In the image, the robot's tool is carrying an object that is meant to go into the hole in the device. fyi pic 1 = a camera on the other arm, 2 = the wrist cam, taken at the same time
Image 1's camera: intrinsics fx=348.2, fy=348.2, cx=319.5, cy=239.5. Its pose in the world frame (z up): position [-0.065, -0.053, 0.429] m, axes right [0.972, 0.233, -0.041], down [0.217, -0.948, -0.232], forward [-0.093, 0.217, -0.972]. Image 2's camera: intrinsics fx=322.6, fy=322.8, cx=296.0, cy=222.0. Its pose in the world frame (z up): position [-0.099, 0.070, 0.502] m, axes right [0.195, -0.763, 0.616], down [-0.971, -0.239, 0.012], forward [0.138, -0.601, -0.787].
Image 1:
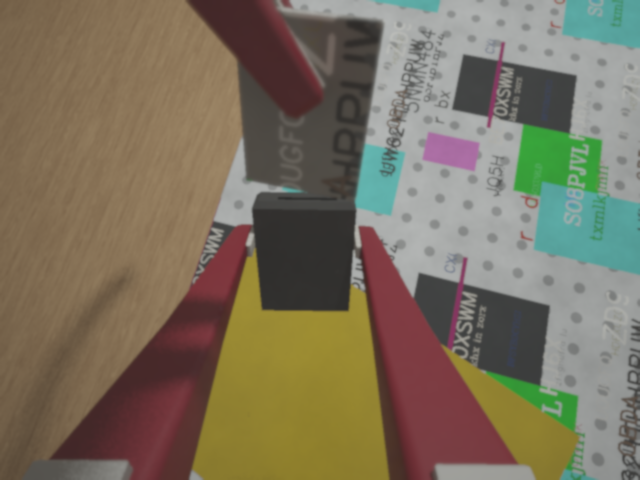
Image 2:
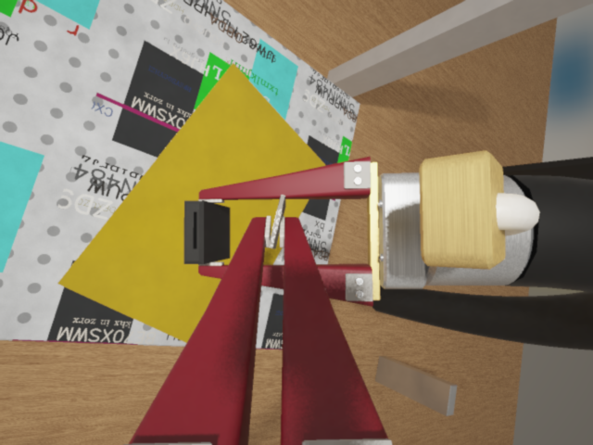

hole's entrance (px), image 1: [307, 198]
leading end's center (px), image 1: [300, 188]
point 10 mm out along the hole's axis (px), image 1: [307, 175]
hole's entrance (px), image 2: [195, 230]
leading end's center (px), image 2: [278, 227]
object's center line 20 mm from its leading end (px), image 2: [277, 223]
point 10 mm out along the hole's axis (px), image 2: [188, 230]
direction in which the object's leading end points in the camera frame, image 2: [-0.02, 0.10, 1.00]
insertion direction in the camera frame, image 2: [0.11, 0.04, 0.99]
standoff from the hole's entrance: 31.1 mm
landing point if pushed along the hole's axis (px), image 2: [287, 228]
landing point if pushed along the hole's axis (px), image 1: [302, 299]
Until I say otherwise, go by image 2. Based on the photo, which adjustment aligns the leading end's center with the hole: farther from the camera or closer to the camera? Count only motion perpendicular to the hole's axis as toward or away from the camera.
farther
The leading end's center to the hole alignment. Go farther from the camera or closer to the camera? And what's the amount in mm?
61.0 mm farther
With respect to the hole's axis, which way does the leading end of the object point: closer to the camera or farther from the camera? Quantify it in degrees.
8 degrees farther
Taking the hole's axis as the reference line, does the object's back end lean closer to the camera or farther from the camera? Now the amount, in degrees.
8 degrees closer
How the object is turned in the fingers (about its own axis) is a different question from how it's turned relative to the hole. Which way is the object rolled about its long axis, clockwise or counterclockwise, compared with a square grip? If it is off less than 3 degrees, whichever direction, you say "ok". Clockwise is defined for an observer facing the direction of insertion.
clockwise
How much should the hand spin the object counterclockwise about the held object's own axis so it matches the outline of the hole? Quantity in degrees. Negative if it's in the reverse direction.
13
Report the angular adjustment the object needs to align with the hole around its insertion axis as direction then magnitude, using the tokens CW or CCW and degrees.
CCW 13
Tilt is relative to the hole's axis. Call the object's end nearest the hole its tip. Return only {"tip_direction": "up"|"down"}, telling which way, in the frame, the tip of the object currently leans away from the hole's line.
{"tip_direction": "down"}
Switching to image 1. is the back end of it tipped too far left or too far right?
right
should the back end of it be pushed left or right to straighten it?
left
